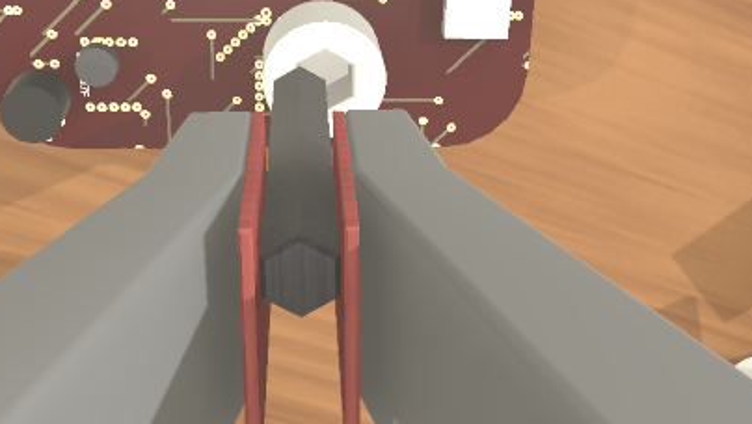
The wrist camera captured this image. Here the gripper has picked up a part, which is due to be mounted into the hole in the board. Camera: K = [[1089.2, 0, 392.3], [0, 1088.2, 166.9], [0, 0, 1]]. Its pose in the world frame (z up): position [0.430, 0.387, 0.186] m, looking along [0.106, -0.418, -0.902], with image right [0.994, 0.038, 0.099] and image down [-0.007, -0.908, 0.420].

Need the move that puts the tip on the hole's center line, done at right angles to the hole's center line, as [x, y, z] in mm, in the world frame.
[3.1, 0.9, 0.0]
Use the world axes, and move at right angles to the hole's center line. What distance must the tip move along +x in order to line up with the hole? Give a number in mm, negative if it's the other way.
3.1
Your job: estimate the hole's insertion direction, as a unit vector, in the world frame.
[0.00, 0.00, -1.00]
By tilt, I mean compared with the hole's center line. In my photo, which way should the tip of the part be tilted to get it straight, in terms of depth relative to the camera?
Toward the camera
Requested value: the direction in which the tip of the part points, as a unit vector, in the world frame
[0.02, -0.09, -1.00]
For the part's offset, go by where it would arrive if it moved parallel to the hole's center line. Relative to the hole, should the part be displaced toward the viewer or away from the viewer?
Toward the viewer
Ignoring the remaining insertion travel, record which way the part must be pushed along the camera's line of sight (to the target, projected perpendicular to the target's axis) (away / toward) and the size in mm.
Toward, 0.6 mm
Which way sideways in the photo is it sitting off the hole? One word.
left
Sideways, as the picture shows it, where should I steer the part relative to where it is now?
Further right
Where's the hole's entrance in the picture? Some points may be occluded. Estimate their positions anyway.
(324, 82)
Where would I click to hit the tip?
(299, 93)
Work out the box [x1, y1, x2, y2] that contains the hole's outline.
[296, 53, 353, 110]
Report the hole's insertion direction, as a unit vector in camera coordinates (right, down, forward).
[-0.10, -0.42, 0.90]
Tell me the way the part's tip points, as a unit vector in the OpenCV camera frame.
[-0.08, -0.34, 0.94]
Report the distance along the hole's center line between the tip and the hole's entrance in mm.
1.4 mm
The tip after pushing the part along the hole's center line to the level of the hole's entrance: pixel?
(299, 89)
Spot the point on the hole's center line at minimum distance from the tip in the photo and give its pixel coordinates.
(325, 86)
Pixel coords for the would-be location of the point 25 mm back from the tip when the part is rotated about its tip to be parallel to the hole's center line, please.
(305, 180)
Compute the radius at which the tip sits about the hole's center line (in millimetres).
3.2
